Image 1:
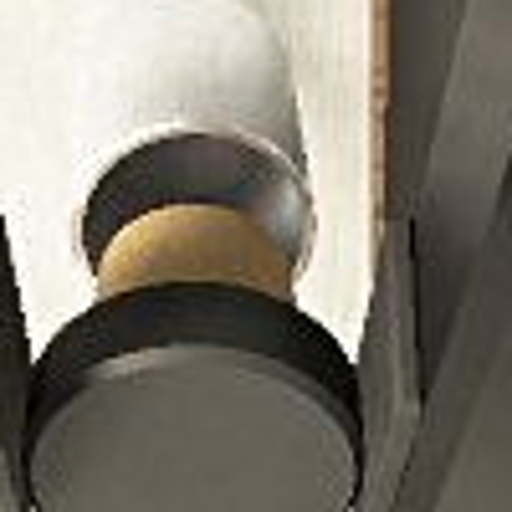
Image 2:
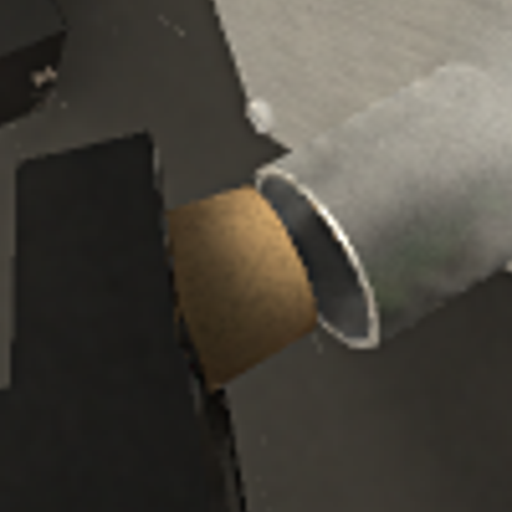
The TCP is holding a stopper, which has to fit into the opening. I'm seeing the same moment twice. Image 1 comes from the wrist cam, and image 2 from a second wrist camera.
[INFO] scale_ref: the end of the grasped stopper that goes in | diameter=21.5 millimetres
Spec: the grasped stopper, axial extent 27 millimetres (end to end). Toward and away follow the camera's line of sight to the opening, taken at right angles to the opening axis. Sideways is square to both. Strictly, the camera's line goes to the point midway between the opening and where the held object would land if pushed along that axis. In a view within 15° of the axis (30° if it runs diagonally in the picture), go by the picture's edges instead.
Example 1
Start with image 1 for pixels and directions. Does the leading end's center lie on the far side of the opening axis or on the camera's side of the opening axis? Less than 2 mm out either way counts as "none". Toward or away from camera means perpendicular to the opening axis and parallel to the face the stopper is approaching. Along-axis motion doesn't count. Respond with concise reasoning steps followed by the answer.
Image 1: leading end at (195,281), opening at (193,234)
Image 2: leading end at (277,258), opening at (312,258)
Let g be the gap along the axis, d the offset away from image 1's camera, and s the offset to the right in image 1
s ≈ -0.1 mm
In image 1 it looks 4.6 mm out along the axis: 0.53 g + 0.85 d = 4.6
In image 2 it looks 3.7 mm out along the axis: 0.94 g + 0.27 d + 0.2 s = 3.7
Solving: g = 2.9 mm, d = 3.6 mm
Answer: far side
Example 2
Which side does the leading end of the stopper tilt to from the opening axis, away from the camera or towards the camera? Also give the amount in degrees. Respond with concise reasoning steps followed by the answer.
If it were straight, the stopper would be seen about 34° from end-on
It's seen about 40° from end-on
Its rear end leans 40 - 34 = 6° away from the camera, so its leading end points towards the camera
Answer: towards, 6 deg
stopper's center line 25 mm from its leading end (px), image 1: (193,468)
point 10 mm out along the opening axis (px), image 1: (196,292)
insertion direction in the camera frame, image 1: [-0.04, -0.67, 0.74]
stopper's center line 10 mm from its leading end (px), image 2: (205,290)
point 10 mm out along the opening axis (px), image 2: (245,298)
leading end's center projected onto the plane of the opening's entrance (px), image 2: (296,246)
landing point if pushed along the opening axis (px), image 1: (194,265)
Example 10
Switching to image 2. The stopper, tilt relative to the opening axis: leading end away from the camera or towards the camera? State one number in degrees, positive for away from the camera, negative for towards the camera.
-4
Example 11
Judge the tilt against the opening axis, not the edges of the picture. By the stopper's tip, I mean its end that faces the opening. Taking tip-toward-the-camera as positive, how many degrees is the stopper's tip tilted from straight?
4 degrees
